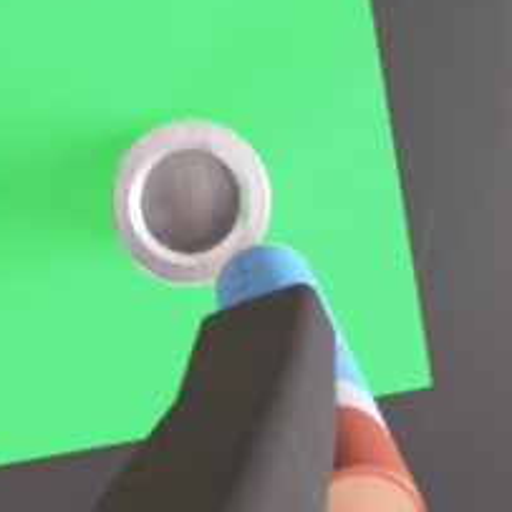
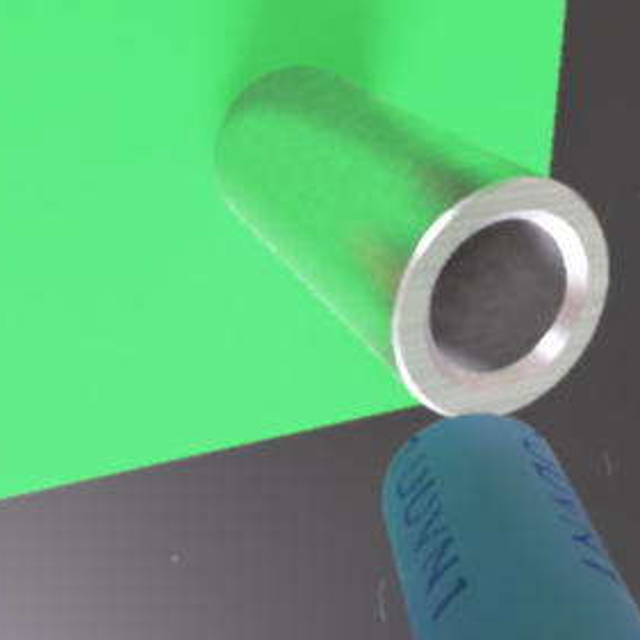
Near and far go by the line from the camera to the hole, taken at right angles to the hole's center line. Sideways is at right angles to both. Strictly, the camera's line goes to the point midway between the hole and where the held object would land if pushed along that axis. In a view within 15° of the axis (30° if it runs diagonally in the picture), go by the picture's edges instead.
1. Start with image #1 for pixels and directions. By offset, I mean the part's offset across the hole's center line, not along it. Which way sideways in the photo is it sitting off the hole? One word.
right
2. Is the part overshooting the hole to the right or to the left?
right
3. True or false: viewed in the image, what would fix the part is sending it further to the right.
False
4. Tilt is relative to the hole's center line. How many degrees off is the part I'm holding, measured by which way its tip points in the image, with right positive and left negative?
-3°
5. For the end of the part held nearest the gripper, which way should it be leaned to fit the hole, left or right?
left
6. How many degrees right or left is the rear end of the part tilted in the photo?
3° right.
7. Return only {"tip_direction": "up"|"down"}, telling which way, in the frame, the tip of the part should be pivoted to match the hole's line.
{"tip_direction": "down"}
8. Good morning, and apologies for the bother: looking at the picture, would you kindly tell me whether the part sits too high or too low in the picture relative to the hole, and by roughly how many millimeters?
Too low, by 11 mm
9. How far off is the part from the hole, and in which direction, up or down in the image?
11 mm down
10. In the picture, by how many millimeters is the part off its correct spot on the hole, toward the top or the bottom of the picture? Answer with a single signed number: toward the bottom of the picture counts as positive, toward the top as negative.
+11 mm
